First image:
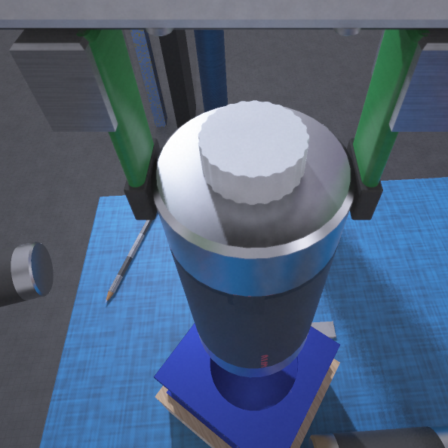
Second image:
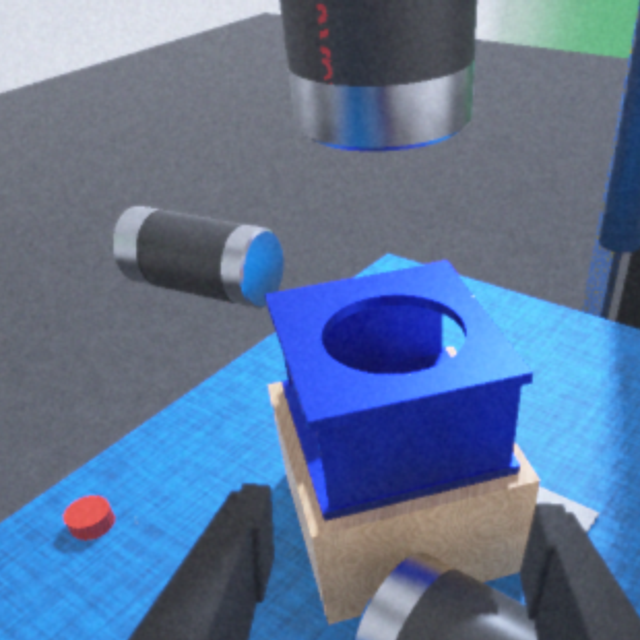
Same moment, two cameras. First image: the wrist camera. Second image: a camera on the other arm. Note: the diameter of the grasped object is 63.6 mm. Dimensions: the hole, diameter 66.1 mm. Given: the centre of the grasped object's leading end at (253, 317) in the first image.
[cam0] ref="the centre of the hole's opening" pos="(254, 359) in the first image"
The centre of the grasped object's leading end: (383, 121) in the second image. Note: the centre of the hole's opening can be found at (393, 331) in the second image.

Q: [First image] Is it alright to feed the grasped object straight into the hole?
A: Yes. It's lined up and straight, so slide it straight in.

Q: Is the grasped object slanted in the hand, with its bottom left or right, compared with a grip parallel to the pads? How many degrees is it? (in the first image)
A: 0°
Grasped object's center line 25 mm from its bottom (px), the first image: (253, 299)
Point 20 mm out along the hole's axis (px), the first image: (254, 351)
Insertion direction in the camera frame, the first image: [0.00, 0.65, 0.76]
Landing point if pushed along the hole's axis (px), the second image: (392, 331)
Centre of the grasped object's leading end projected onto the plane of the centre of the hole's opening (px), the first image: (253, 359)

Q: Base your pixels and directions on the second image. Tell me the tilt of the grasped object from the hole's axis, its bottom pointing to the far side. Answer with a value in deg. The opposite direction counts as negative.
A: 0
